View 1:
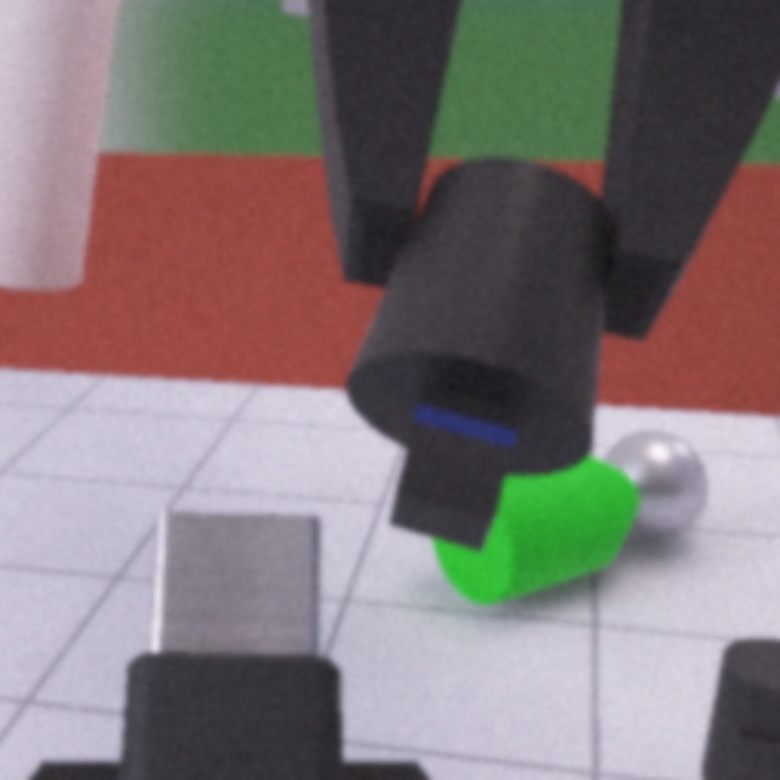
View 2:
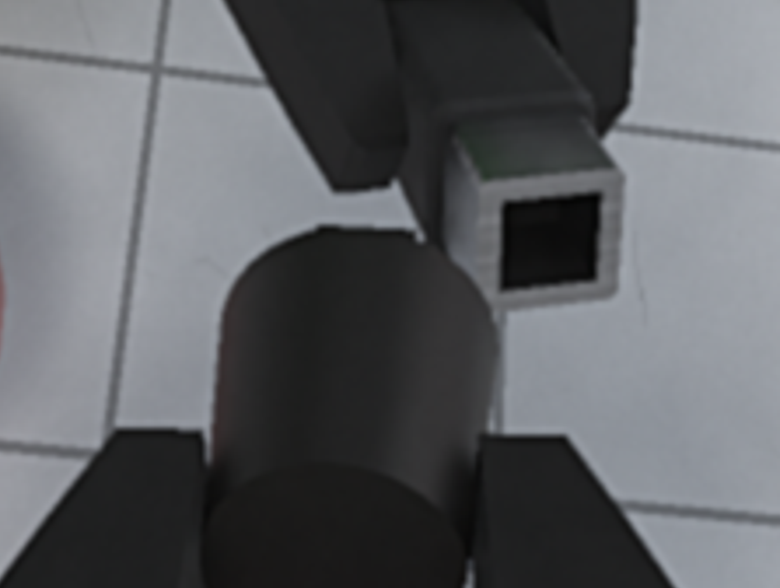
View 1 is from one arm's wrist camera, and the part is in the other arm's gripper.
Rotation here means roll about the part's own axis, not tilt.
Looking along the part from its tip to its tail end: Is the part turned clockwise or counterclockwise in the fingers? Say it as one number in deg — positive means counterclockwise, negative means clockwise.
0
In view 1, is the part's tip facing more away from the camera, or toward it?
toward
